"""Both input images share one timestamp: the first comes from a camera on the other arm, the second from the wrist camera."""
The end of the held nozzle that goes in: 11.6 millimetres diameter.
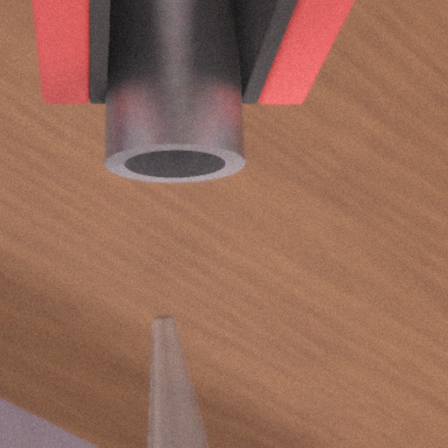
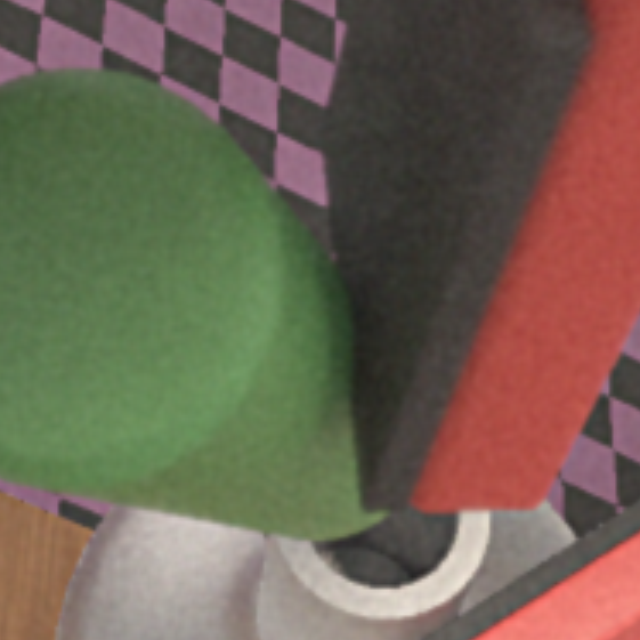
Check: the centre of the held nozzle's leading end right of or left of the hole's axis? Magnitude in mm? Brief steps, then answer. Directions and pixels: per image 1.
Leading end at (163, 316), hole at (174, 164)
Gap along the axis ≈ 17.1 mm
Pushed straight in, it lands at (160, 170)
Its miss has a component of 14.0 px left
Scale that way ≈ 8.34 px/mm
Offset = 14.0 / 8.34 = 1.7 mm
Final answer: 1.7 mm left
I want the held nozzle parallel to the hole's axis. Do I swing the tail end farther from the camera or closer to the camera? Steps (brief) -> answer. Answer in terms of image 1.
If it were straight, the held nozzle would be seen about 83° from end-on
It's seen about 101° from end-on
Its tail end leans 101 - 83 = 18° farther from the camera, so its leading end points closer to the camera
Final answer: Closer
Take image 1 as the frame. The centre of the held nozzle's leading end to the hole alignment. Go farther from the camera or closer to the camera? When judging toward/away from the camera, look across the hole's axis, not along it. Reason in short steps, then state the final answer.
Image 1: leading end at (163, 316), hole at (174, 164)
Image 2: leading end at (357, 447), hole at (381, 514)
Let g be the gap along the axis, d the offset away from image 1's camera, and s the offset to the right in image 1
s ≈ -1.7 mm
In image 1 it looks 17.2 mm out along the axis: 0.96 g + 0.27 d = 17.2
In image 2 it looks 4.1 mm out along the axis: 0.31 g - 0.79 d - 0.54 s = 4.1
Solving: g = 17.2 mm, d = 2.7 mm
Final answer: Closer
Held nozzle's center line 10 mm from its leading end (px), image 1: (173, 407)
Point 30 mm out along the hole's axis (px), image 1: (181, 440)
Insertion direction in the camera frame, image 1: [0.02, -0.91, 0.41]
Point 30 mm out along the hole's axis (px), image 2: (419, 381)
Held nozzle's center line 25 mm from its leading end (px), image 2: (320, 426)
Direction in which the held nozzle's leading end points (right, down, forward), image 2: [0.25, 0.10, 0.96]
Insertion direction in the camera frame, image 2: [0.08, 0.37, 0.93]
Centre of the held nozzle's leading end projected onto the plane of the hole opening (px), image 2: (340, 518)
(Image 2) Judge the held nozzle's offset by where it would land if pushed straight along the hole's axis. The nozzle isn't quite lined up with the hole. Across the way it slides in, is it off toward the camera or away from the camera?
toward
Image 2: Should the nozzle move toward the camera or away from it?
away
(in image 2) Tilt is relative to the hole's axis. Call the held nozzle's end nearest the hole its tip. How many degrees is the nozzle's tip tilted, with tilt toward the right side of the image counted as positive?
5°
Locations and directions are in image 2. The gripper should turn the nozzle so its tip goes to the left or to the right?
So the tip goes to the left.
